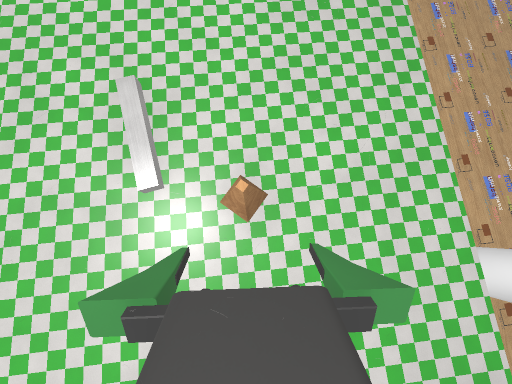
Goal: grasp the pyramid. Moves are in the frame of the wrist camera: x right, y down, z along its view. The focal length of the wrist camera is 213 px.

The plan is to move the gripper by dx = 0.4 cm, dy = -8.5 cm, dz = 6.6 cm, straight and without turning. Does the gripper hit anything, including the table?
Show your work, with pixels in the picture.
Path of the gripper's tip: (250, 248) to (256, 140)
Height above the table: 8.9 cm to 3.9 cm
Nothing is in the way.
Answer: No

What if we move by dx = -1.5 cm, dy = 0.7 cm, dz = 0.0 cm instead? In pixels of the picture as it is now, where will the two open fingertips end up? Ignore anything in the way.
(165, 261) and (285, 257)

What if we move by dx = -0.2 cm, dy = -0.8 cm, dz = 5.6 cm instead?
(207, 224) and (291, 221)

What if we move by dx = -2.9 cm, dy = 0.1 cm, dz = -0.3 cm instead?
(140, 254) and (264, 250)
